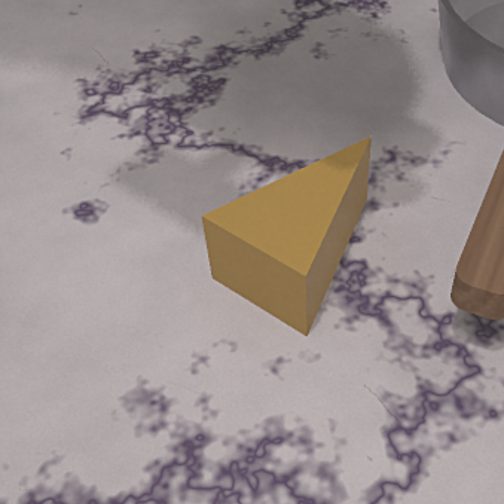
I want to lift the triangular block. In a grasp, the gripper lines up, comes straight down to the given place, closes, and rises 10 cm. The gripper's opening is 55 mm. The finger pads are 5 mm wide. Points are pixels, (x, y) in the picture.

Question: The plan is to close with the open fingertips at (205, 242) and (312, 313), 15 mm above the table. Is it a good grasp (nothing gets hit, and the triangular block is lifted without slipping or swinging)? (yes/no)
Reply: yes
